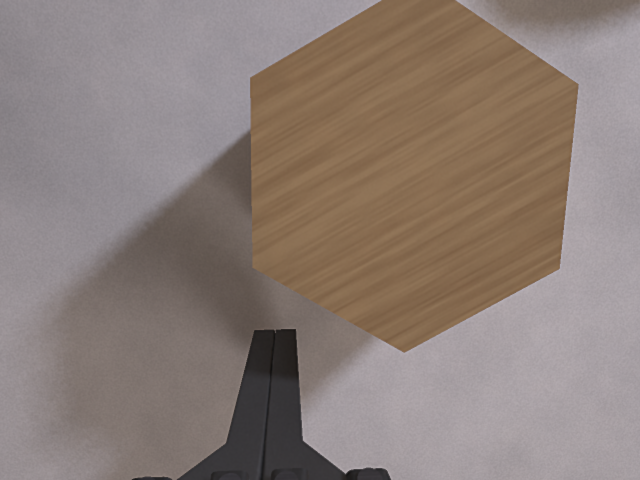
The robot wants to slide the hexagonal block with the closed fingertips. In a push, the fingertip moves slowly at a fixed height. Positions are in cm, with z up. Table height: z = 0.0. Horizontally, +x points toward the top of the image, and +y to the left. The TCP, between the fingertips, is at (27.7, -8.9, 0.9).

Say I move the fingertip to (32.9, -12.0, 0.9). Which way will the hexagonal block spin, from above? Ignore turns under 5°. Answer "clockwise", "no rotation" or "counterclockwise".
no rotation

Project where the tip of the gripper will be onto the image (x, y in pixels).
(386, 178)

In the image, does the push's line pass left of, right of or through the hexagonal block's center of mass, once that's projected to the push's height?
Through it

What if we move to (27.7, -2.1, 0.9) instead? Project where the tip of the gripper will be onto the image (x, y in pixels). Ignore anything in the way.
(45, 358)
